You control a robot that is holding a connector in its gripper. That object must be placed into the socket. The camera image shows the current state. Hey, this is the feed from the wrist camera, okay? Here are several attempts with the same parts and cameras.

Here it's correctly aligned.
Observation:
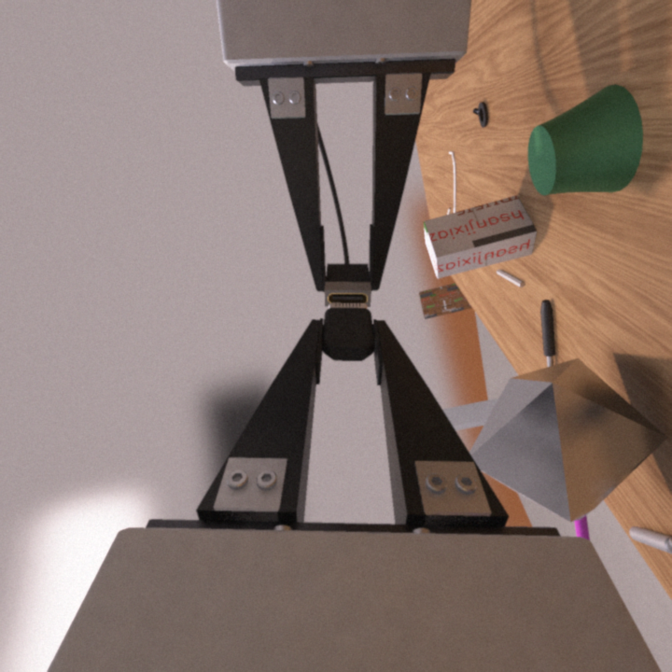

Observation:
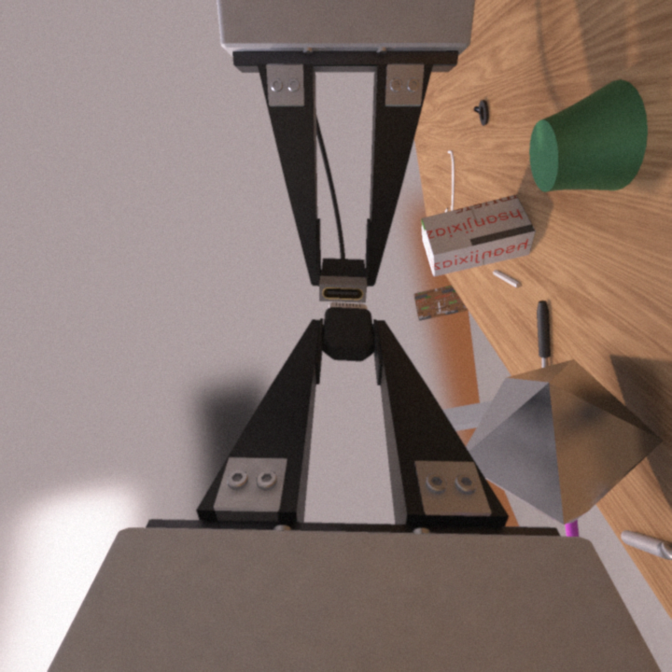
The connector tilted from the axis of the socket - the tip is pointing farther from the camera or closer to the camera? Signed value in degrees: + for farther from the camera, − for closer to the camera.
0
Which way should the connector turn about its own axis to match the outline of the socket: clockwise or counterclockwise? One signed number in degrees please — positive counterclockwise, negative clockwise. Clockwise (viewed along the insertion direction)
1
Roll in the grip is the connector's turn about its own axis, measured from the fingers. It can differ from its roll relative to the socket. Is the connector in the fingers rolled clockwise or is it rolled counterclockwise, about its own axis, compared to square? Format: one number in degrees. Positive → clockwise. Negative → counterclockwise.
3

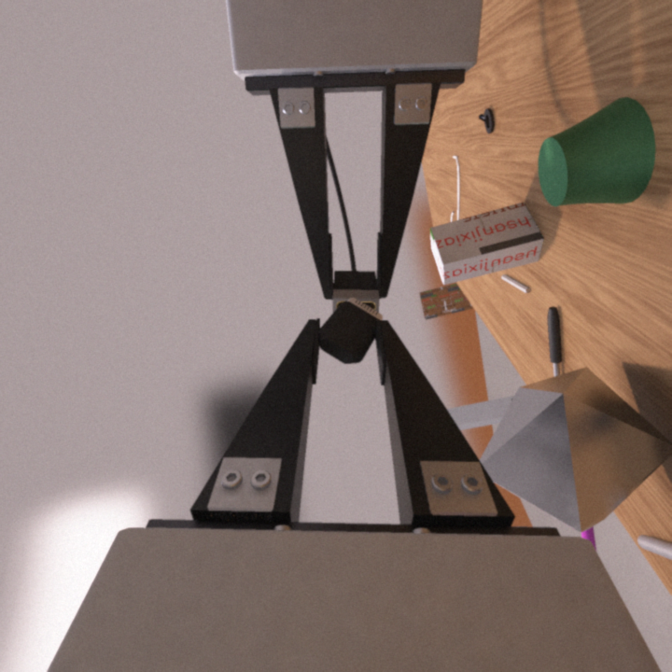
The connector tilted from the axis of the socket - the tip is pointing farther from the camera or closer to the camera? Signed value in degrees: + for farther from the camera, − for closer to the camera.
3
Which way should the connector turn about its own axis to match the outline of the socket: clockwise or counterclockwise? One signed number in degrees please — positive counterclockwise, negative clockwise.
24
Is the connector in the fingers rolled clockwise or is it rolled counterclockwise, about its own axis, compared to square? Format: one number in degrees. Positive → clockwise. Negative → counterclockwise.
24

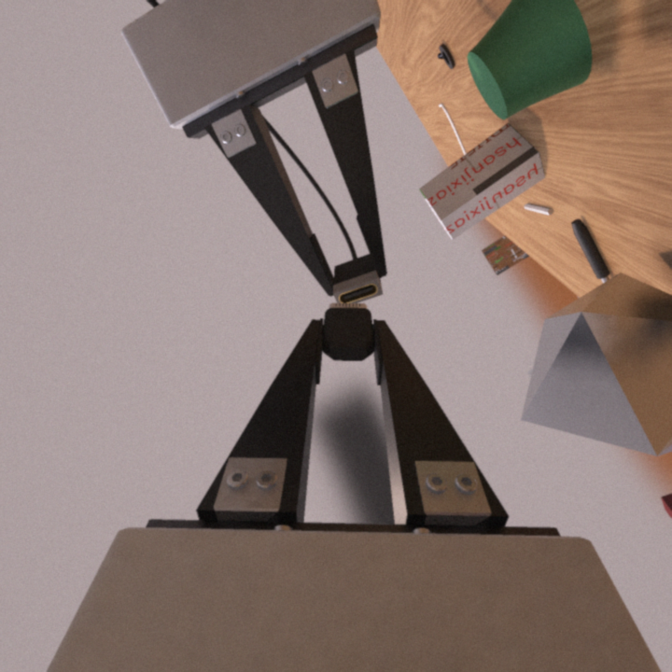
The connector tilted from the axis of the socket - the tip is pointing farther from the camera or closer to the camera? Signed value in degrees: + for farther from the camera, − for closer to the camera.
1
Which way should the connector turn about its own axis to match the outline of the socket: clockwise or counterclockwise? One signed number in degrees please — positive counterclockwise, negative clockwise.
22
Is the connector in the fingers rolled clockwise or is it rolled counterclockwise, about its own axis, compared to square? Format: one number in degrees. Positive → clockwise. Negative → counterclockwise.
0

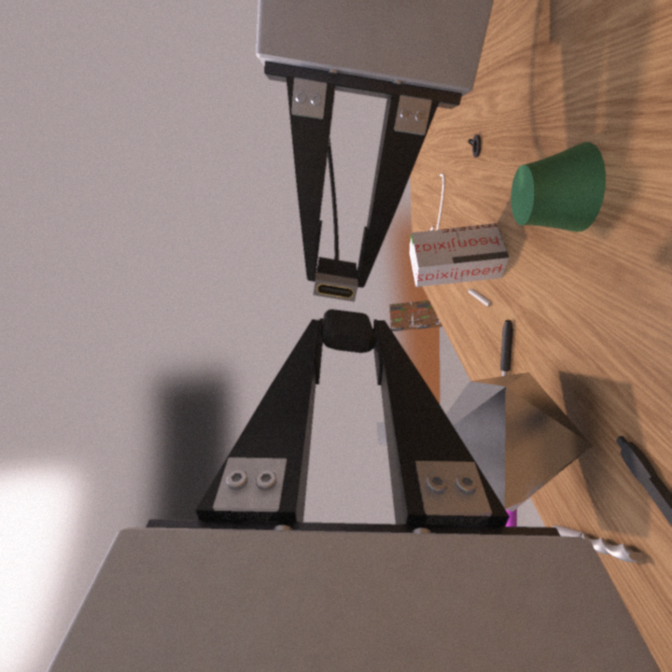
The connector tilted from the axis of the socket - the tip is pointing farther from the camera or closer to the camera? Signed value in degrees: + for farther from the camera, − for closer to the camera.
12
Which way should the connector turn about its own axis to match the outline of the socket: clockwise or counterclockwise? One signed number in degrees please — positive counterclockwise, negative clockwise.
-2
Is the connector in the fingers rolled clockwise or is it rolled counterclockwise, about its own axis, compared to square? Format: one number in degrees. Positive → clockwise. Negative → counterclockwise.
7

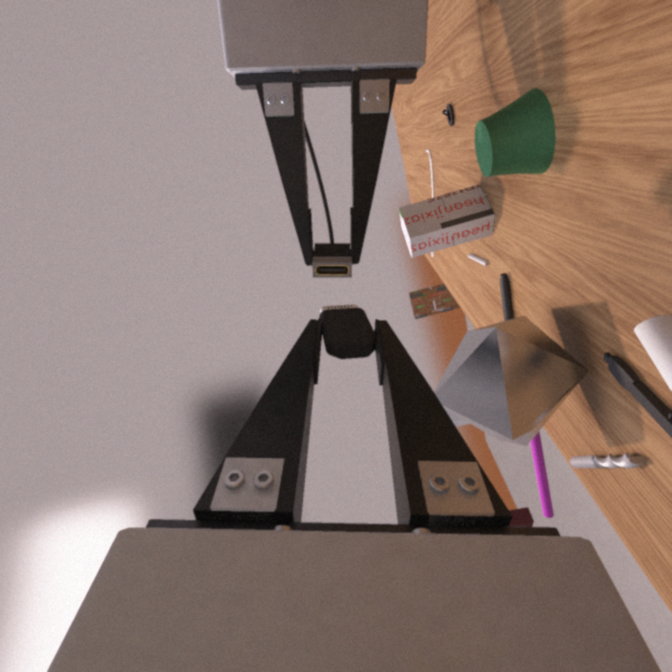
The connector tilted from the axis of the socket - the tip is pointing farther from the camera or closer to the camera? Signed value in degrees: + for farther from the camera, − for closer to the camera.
3
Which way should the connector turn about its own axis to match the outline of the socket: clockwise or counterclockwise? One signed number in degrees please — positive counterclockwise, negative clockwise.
0
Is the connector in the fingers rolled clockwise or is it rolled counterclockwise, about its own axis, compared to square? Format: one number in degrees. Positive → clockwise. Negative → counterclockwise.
0

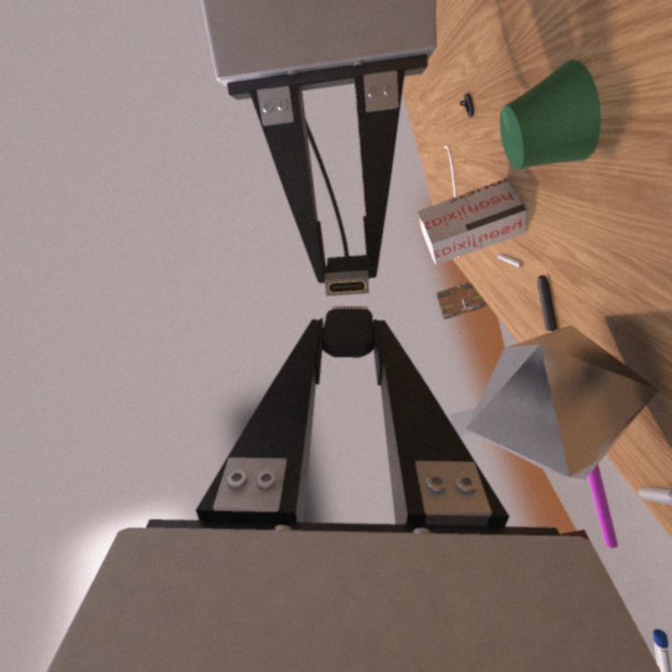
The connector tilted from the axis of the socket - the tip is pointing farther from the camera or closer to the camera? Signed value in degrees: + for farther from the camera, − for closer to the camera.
4
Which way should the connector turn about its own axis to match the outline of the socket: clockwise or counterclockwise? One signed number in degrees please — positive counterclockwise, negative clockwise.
3
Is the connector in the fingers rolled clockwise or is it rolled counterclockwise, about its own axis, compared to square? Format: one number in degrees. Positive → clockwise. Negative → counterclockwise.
-2
